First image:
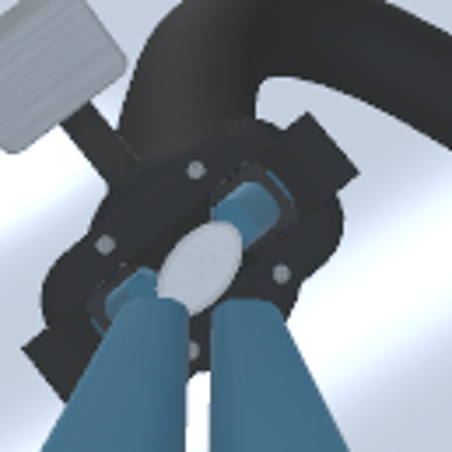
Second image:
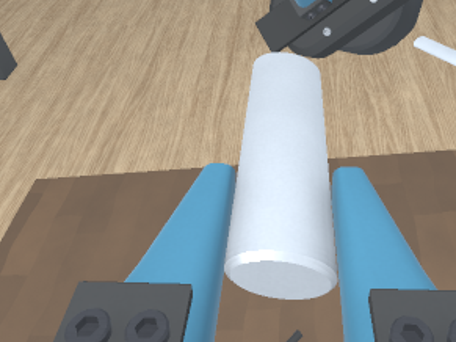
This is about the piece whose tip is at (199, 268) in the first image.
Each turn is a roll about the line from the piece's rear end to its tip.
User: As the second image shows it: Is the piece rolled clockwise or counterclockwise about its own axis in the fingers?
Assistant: clockwise
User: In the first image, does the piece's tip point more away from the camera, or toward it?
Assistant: toward
